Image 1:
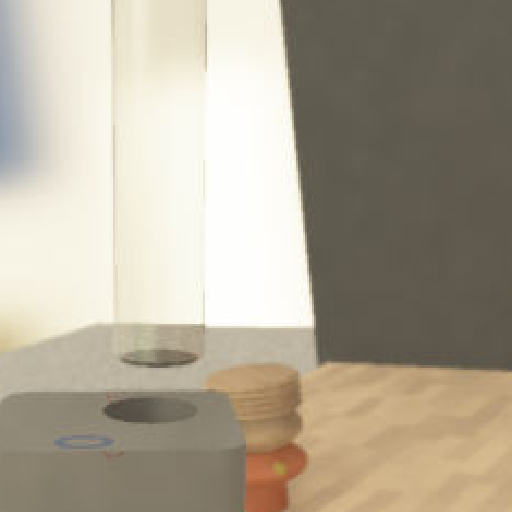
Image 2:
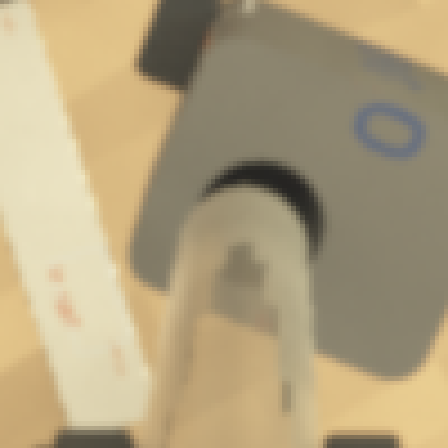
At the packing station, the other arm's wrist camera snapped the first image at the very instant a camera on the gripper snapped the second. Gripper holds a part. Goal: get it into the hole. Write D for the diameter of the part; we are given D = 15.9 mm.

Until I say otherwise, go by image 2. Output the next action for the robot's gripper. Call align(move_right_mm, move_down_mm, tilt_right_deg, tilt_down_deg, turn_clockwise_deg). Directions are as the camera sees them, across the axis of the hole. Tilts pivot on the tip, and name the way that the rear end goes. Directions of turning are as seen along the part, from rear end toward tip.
align(2.0, -0.7, 0, 0, 0)
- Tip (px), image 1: (159, 358)
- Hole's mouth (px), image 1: (150, 409)
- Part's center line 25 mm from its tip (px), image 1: (159, 215)
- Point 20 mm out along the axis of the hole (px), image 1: (149, 297)
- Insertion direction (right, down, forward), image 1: [0.01, 0.99, 0.16]
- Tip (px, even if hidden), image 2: (242, 247)
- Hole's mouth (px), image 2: (259, 224)
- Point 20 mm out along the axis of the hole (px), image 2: (258, 265)
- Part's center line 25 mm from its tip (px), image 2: (239, 305)
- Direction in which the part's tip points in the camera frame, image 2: [-0.02, -0.07, 1.00]
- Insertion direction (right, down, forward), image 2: [-0.02, -0.08, 1.00]
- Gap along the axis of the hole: 9.0 mm
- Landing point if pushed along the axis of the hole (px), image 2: (243, 229)
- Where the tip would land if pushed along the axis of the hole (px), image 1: (159, 407)
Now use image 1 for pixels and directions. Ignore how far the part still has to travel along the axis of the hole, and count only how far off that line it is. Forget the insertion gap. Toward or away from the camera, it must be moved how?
Toward the camera
